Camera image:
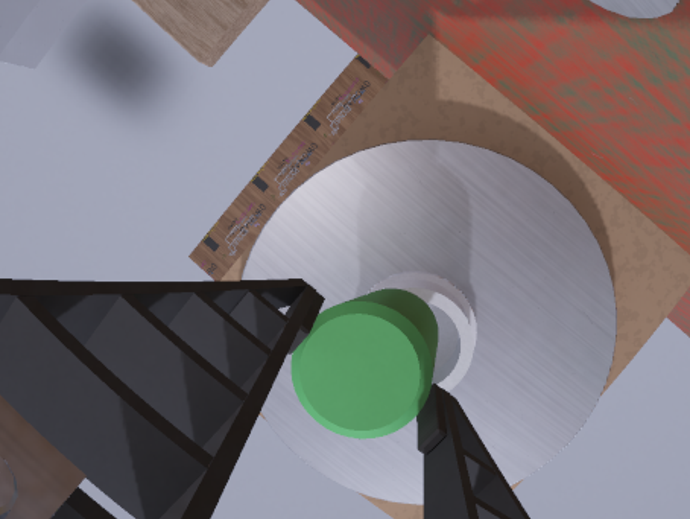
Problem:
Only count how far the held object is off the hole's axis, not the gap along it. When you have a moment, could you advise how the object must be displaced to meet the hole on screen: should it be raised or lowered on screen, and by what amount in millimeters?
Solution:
Lowered, 4.8 mm
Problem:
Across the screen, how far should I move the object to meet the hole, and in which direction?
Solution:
5.3 mm to the right
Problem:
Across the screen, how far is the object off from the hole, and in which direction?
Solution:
5.3 mm to the left
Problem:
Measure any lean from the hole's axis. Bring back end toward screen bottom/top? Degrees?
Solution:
Toward screen bottom, 7°
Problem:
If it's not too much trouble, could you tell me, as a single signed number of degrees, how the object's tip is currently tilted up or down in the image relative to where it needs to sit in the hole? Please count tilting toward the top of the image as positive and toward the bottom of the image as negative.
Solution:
-7°
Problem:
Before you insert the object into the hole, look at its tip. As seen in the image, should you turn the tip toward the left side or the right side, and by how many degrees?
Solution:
The left side, 2 degrees
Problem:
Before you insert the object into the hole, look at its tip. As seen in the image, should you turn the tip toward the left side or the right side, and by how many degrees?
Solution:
The left side, 2 degrees
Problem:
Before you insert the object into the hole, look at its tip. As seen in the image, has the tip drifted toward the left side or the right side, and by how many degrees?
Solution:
The right side, 2 degrees
